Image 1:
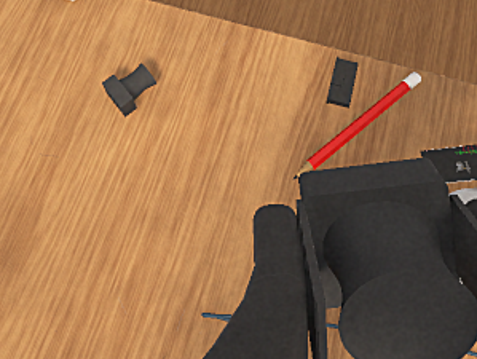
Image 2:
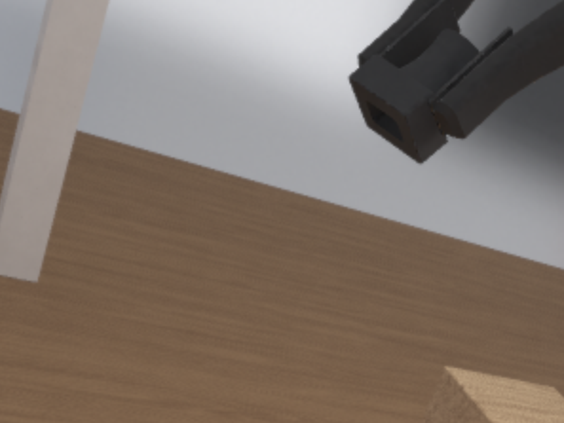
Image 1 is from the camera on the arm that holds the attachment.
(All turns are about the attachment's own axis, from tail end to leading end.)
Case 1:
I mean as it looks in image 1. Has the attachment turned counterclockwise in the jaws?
yes
